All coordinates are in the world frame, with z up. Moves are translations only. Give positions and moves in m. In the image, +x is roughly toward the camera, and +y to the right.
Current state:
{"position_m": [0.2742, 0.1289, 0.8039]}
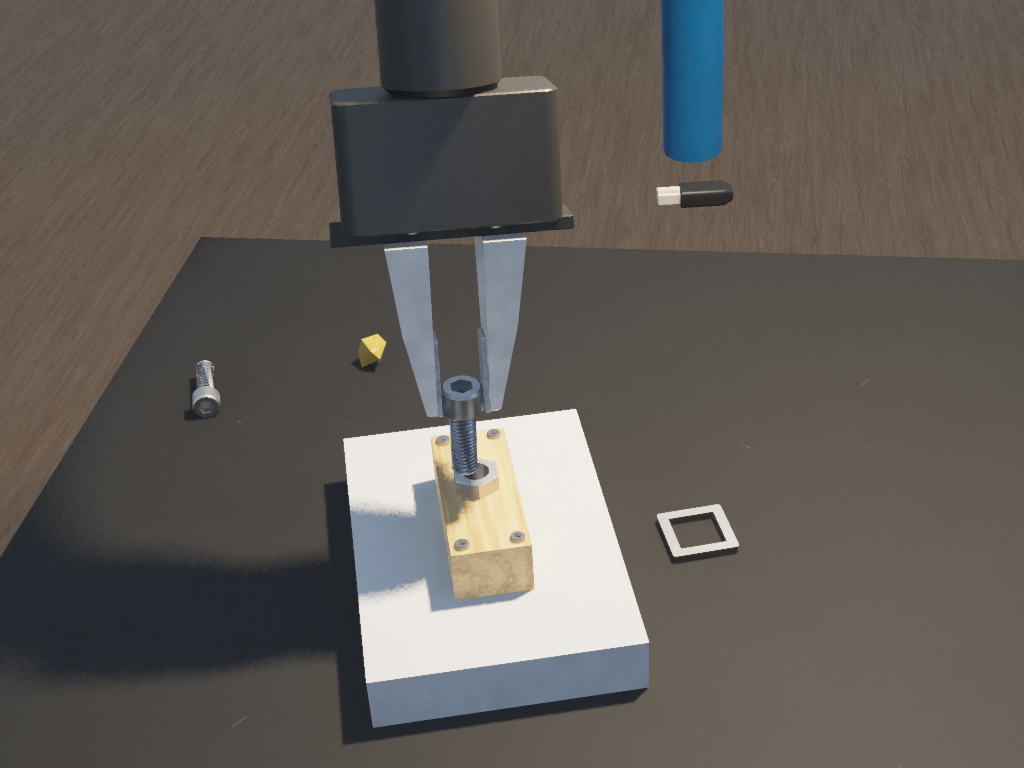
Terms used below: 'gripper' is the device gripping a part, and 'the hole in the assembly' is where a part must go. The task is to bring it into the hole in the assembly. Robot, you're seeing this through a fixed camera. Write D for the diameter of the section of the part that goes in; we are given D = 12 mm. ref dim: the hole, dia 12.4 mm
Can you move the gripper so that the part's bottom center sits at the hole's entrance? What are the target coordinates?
[0.2679, 0.1341, 0.7961]
